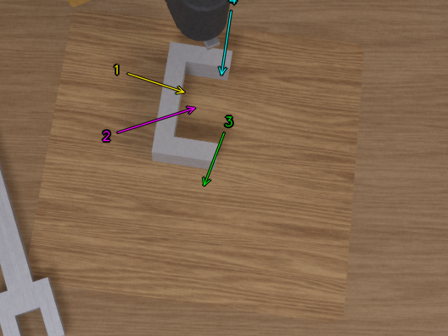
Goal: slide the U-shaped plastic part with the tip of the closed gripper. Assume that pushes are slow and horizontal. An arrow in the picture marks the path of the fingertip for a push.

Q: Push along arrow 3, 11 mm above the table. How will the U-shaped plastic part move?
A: It slides, and turns clockwise by about 25° (seen from above).
